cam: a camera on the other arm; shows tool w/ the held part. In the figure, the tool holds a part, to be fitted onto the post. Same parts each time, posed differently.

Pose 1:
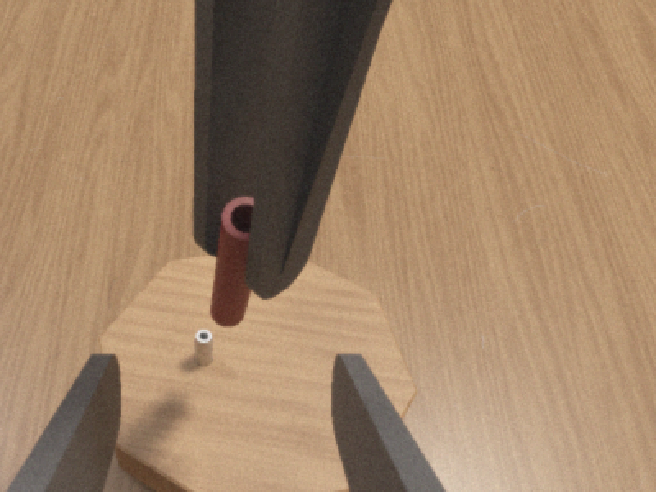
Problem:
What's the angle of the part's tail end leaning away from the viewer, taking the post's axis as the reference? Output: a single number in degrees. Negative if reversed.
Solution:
-16
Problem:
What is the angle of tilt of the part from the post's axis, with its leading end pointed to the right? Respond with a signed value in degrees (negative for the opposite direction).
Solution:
-3
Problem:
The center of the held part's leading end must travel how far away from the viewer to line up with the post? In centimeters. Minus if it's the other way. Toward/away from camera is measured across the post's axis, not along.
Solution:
0.80
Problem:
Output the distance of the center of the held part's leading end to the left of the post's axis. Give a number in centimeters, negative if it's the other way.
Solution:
-0.68
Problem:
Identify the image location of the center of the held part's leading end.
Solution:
(227, 311)

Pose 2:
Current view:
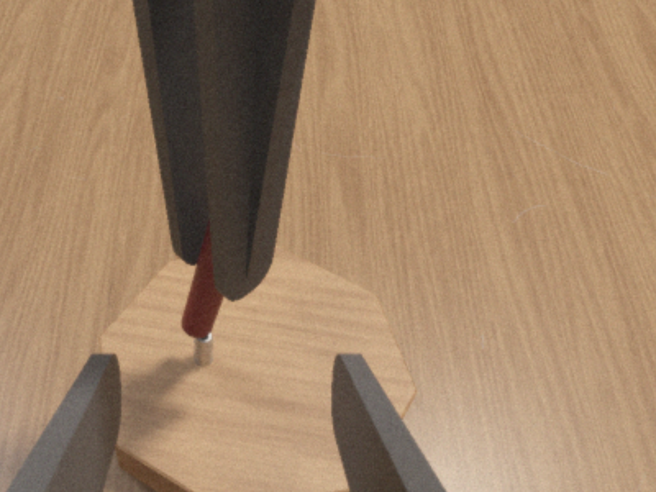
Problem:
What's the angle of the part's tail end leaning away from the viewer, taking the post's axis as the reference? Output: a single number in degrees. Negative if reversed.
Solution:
-6
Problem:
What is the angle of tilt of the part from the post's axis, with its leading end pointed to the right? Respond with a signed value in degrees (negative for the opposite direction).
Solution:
-9
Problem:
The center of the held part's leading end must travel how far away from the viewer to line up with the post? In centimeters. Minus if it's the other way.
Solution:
-0.04
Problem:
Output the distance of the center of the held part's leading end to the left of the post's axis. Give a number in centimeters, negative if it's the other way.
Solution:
0.22
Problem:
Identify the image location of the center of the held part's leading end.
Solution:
(196, 324)

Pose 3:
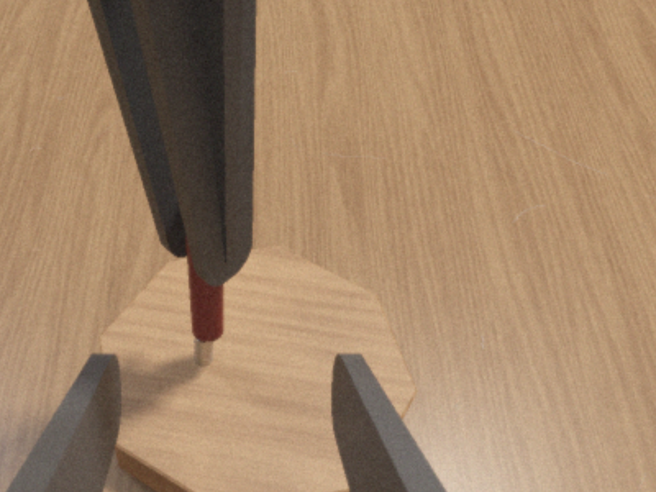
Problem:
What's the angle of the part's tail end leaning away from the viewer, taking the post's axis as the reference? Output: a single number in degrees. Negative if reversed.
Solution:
3
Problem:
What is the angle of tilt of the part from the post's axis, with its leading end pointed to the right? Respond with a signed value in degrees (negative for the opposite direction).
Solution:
2
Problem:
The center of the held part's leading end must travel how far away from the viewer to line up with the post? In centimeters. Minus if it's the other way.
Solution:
0.00
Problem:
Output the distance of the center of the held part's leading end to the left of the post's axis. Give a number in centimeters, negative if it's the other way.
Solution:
-0.13
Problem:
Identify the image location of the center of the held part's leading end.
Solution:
(207, 330)

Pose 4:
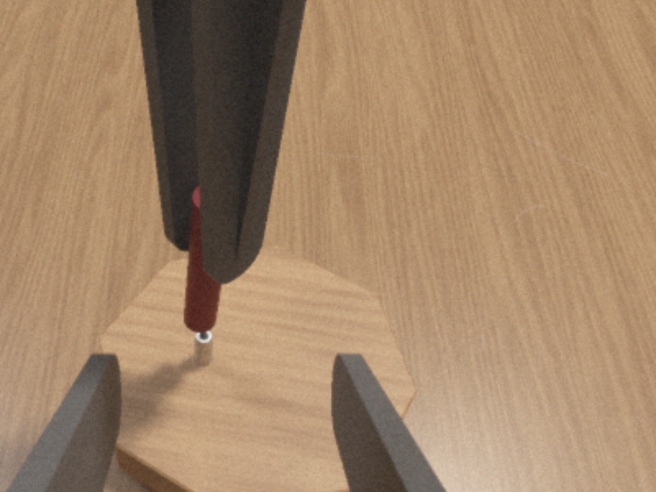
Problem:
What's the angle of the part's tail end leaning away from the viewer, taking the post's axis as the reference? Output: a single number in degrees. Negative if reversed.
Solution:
-3
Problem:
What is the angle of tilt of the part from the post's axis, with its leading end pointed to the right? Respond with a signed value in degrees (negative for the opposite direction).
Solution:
-3
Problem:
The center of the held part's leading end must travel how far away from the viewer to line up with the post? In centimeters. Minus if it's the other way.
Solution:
0.11
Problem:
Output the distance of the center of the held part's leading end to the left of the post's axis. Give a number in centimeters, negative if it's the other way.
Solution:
0.13
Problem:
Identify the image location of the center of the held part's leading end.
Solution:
(199, 319)

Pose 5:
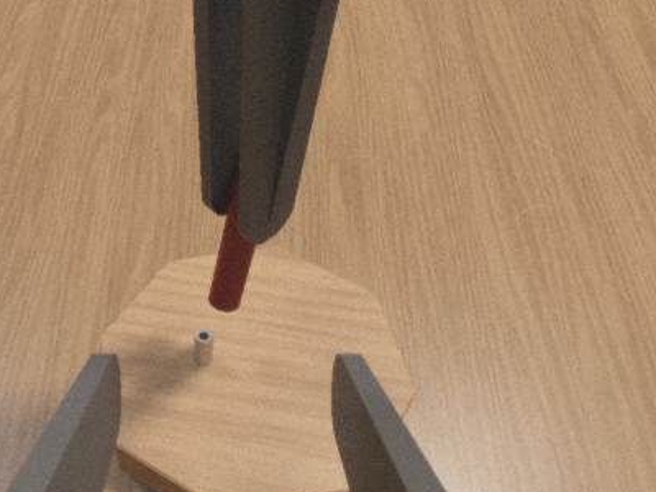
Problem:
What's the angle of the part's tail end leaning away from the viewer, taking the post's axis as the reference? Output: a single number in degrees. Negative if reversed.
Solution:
10
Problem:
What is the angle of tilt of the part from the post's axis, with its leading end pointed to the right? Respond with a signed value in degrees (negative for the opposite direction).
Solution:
-8
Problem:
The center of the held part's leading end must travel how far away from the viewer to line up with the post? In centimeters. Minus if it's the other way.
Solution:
-0.58
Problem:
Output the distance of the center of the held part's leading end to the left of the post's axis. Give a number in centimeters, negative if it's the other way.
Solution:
-0.59
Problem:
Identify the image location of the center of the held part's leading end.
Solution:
(223, 301)

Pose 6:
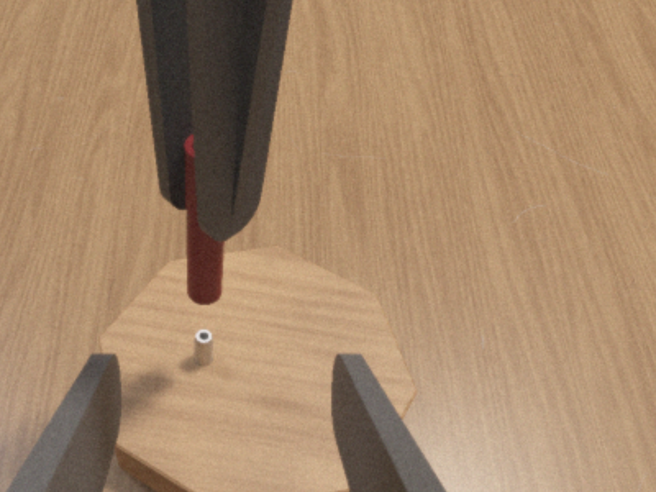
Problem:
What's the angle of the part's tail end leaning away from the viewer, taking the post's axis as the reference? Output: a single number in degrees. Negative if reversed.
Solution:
0
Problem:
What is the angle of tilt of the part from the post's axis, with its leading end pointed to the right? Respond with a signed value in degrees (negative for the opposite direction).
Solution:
0
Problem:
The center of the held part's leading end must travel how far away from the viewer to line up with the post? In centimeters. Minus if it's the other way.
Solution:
0.00
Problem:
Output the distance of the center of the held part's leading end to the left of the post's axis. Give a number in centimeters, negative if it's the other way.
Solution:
0.00
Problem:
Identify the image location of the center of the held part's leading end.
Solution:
(204, 292)

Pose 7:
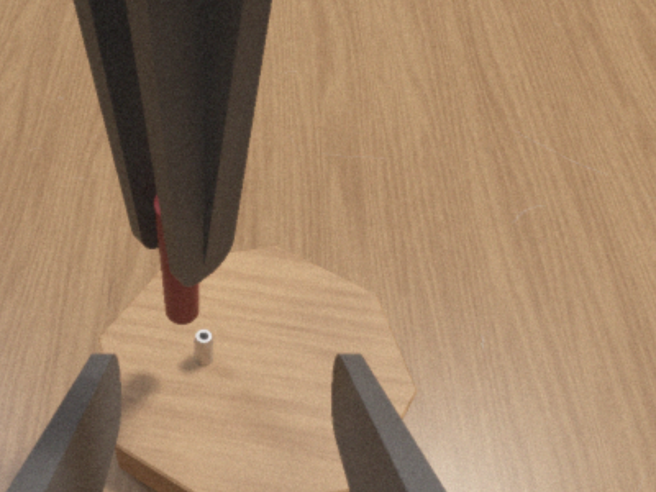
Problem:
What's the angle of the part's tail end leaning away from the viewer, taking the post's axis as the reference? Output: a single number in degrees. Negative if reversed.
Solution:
-10
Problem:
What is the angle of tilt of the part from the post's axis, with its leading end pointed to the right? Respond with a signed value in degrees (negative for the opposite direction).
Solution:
0
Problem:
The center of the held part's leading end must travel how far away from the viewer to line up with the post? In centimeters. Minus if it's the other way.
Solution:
0.23
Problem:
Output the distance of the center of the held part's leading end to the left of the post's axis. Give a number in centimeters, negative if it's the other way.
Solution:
0.66
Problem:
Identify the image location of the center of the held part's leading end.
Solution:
(182, 310)
